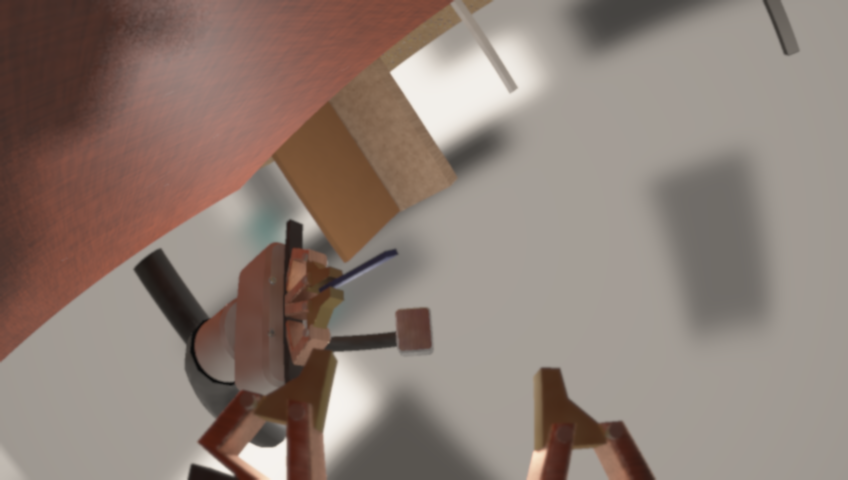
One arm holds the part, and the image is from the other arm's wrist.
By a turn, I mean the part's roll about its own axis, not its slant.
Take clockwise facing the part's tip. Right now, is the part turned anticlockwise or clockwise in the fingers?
anticlockwise
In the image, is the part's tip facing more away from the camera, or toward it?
toward
